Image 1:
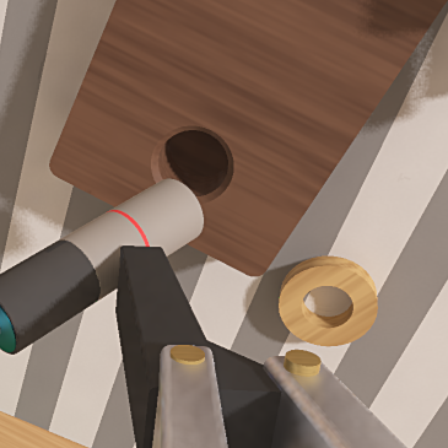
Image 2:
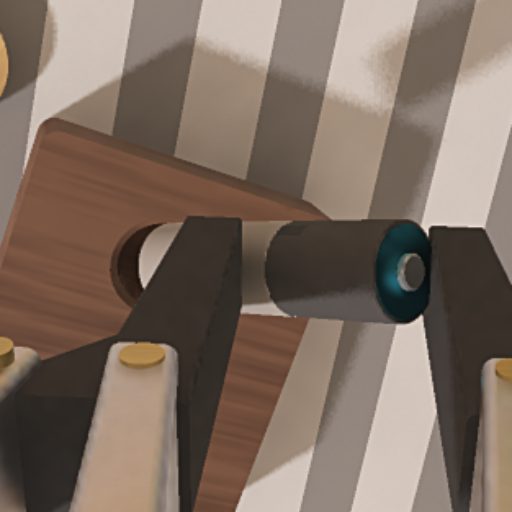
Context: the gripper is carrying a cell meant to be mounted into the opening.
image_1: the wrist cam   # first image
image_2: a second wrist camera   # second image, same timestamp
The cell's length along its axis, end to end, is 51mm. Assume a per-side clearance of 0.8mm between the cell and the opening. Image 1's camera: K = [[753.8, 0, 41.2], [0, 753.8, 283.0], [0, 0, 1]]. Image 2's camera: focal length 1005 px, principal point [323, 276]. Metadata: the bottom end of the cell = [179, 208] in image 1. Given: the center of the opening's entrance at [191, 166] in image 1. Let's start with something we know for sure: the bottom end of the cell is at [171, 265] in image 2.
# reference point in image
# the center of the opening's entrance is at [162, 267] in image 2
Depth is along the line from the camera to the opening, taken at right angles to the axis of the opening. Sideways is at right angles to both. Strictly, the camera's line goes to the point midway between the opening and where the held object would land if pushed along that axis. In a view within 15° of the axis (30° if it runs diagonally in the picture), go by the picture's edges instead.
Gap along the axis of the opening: 14.2 mm
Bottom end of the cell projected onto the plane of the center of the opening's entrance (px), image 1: [190, 185]
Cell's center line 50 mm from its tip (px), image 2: [406, 271]
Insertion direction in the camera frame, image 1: [0.33, -0.47, 0.82]
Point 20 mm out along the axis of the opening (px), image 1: [175, 199]

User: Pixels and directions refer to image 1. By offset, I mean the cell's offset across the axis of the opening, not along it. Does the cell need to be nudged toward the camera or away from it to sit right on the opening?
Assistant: Toward it

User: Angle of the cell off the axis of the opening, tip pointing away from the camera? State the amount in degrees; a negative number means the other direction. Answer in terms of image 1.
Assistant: -22

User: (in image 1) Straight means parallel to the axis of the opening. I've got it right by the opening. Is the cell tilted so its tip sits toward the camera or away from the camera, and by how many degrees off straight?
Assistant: Tip toward the camera, 22°
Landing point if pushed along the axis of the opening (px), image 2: [160, 243]
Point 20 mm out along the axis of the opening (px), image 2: [178, 301]
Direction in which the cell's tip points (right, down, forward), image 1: [0.77, -0.46, 0.45]

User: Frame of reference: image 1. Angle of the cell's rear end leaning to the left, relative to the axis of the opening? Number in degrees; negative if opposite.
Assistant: 26
